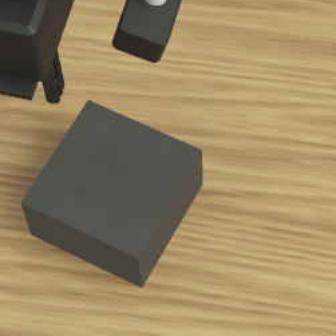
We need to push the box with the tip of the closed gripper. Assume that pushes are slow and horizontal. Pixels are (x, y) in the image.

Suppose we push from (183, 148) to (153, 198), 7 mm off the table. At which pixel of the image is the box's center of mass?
(114, 193)

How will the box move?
It slides, and turns clockwise by about 20° (seen from above).
